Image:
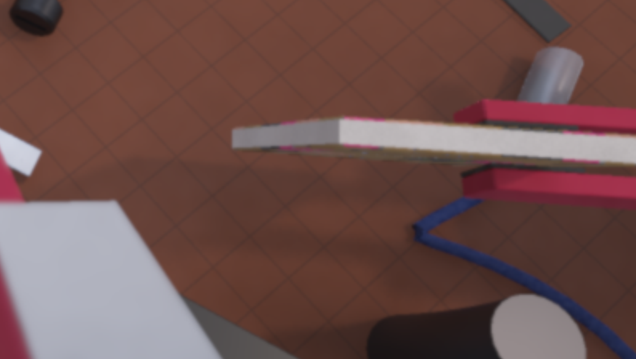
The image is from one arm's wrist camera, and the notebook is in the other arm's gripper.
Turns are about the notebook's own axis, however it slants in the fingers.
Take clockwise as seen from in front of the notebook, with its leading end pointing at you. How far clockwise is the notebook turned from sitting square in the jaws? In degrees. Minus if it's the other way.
13
